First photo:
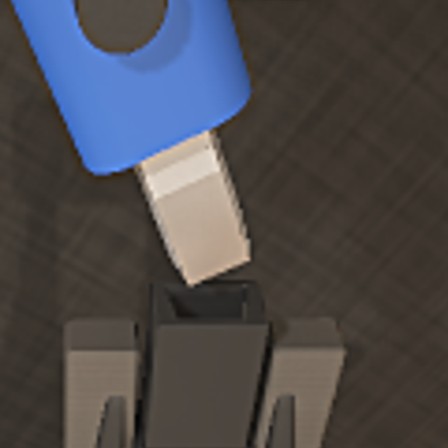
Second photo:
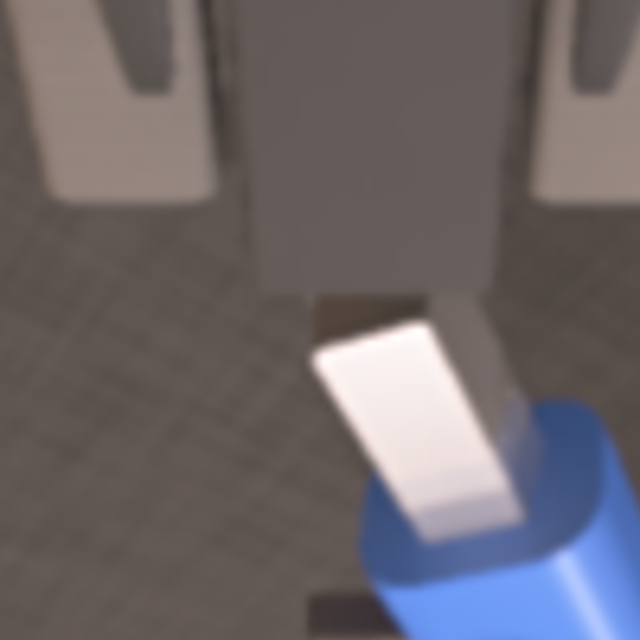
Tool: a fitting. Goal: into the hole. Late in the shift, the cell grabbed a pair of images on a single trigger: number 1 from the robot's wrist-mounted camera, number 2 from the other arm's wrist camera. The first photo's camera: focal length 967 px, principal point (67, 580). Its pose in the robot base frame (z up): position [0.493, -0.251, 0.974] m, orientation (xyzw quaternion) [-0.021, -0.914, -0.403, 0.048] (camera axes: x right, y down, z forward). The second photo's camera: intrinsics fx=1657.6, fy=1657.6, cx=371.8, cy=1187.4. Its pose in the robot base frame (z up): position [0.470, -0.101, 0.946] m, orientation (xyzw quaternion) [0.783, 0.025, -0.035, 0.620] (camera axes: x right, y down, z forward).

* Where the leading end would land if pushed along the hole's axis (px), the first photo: (208, 300)
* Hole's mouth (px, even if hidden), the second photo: (372, 225)
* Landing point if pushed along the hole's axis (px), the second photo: (372, 223)
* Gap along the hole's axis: 5.9 mm
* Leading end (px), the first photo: (214, 259)
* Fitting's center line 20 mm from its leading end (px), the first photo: (160, 110)

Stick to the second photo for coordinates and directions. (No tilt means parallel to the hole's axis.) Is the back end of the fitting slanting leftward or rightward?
It slants rightward.

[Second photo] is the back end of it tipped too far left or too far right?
right

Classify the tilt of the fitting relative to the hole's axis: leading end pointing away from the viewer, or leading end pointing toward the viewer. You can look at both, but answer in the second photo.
Away

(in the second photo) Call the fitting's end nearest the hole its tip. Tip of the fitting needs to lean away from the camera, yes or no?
No
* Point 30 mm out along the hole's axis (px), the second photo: (372, 548)
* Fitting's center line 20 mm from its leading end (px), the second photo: (482, 501)
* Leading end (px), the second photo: (372, 300)
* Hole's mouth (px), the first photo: (208, 301)

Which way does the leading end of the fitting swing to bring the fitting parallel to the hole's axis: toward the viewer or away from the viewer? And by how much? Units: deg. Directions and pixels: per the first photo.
Toward, 6.3°
